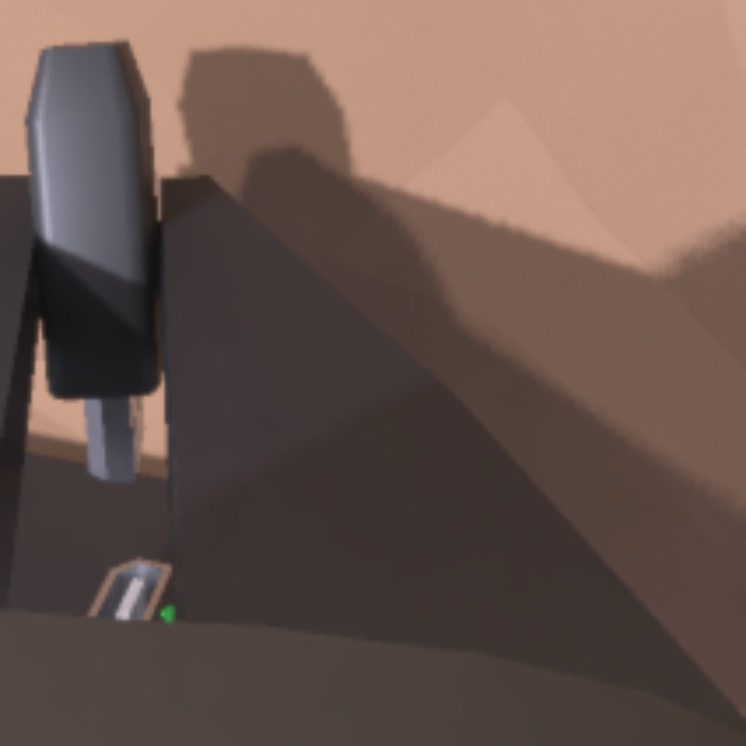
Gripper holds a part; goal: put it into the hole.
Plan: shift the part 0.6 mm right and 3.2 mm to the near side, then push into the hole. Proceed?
No. That move goes the wrong way. Tilt the part's tail end 4° right and 16° to the near side, pivoting on its leading end. Roll it 14° clockwise, as seen from its tail end. Move the part 0.6 mm right and 3.2 mm to the far side. Then push it straight in.
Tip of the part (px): (117, 456)
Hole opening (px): (124, 605)
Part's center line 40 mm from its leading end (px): (86, 47)
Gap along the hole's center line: 23.6 mm
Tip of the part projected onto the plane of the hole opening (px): (118, 625)
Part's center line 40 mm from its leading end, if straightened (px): (116, 69)
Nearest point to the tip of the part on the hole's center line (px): (124, 437)
